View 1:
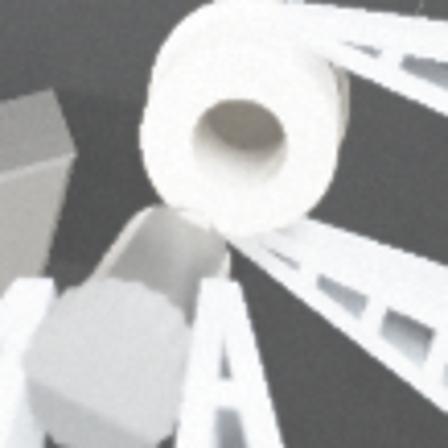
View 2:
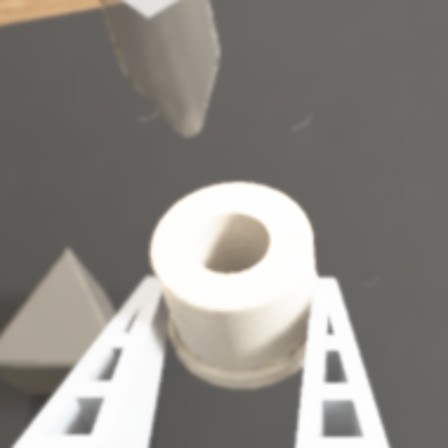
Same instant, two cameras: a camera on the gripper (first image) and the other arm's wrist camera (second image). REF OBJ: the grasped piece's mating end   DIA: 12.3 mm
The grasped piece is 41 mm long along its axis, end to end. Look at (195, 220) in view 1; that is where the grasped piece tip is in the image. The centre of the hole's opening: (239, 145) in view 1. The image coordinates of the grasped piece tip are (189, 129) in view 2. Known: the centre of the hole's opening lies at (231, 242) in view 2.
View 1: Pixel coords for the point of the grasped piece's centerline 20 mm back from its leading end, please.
(154, 291)

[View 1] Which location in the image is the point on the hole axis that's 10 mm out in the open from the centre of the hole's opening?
(233, 170)

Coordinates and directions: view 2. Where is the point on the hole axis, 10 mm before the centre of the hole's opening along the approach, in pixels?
(222, 201)

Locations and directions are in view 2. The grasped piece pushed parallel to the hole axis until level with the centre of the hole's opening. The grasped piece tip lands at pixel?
(214, 229)

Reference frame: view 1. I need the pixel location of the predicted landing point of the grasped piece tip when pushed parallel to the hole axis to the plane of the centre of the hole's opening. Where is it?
(213, 159)

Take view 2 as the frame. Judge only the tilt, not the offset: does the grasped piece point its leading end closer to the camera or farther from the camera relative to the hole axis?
closer

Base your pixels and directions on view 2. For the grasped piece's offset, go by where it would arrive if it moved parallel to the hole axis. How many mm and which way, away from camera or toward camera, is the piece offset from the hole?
3.3 mm away from the camera.

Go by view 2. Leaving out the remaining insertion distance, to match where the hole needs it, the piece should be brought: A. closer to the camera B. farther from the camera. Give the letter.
A

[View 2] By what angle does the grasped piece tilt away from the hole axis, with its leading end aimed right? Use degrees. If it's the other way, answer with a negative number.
1

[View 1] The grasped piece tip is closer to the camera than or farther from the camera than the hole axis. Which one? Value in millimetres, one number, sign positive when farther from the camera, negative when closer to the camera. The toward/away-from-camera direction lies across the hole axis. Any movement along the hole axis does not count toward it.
2.8

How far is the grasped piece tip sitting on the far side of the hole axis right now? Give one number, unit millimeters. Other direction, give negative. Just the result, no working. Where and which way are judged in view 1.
2.8

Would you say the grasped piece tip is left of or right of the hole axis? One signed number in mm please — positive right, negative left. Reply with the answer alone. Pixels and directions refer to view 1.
-2.7

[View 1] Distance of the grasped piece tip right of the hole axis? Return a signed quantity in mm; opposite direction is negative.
-2.7
